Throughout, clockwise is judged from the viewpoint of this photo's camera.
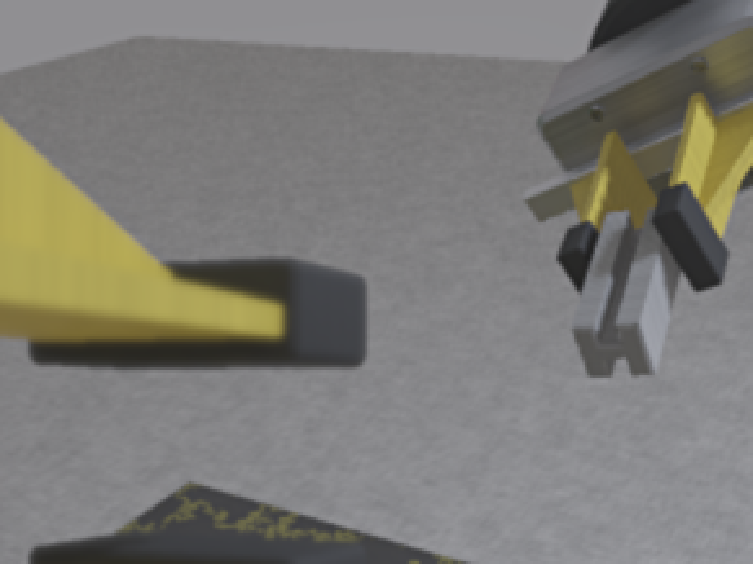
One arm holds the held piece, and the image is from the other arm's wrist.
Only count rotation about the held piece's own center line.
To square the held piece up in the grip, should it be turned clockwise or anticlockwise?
anticlockwise
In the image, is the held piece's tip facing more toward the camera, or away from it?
toward
